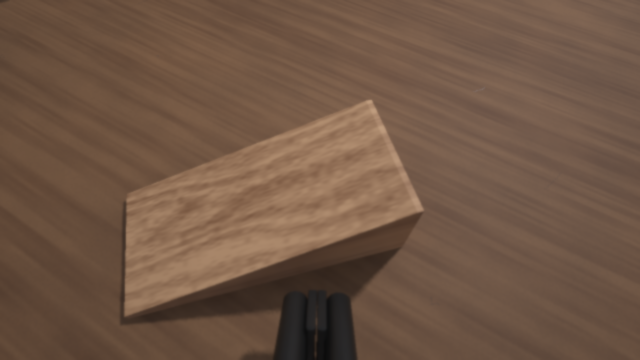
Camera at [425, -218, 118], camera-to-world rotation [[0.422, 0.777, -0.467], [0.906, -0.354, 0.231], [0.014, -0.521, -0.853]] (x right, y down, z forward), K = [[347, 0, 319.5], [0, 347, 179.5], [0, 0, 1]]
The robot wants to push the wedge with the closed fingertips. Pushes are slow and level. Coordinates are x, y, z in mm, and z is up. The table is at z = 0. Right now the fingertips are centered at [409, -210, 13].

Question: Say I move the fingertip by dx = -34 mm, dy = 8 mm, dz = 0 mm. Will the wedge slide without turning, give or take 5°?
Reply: Yes
